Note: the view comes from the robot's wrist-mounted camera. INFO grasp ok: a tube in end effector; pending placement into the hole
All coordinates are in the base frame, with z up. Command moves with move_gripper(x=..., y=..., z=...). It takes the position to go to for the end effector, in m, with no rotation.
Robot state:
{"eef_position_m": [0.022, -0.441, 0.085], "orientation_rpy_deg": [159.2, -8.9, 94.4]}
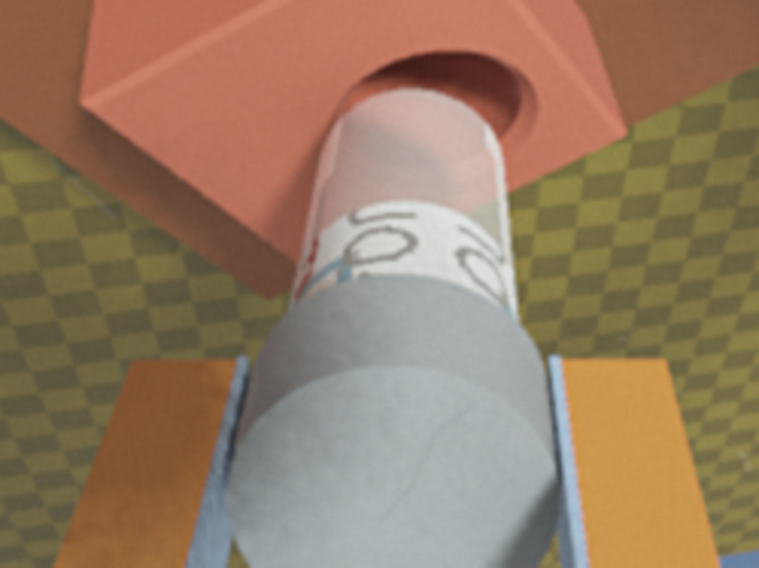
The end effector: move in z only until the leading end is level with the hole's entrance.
move_gripper(x=0.022, y=-0.441, z=0.077)

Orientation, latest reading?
[159.2, -8.9, 94.4]
